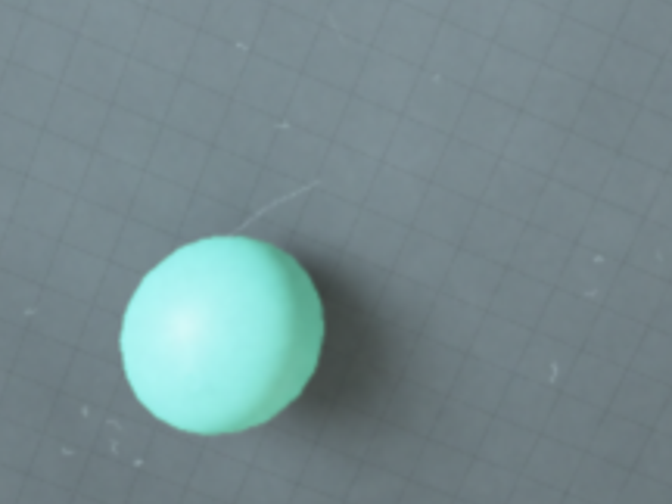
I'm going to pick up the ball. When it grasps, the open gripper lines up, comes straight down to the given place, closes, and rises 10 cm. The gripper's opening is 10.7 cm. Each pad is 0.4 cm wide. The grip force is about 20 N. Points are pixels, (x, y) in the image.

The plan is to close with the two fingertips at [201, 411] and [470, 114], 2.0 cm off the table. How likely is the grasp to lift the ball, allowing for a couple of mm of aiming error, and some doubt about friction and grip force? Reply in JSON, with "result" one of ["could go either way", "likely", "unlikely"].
{"result": "unlikely"}
